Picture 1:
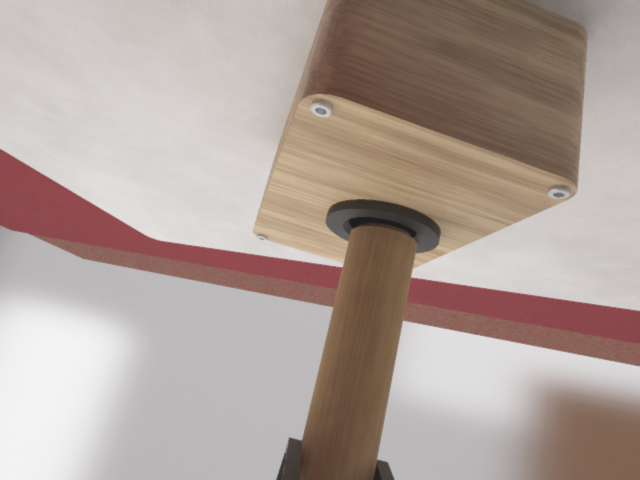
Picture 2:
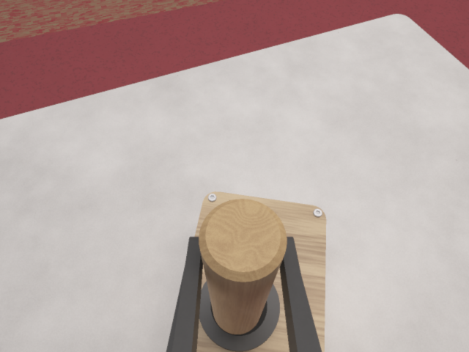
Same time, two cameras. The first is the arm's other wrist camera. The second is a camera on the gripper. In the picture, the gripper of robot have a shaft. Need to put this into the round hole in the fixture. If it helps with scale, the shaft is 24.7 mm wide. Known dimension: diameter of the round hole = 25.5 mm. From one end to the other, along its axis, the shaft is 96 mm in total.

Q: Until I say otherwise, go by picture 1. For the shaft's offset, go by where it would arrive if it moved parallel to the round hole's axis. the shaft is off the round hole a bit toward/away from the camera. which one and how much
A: toward, 2 mm
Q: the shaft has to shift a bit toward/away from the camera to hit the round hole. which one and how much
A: away, 2 mm
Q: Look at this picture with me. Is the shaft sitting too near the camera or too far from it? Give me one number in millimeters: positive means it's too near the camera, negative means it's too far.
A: +2 mm
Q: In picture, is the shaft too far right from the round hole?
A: Yes
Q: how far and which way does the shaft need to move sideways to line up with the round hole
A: 1 mm left
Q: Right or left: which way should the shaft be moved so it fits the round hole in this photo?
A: left
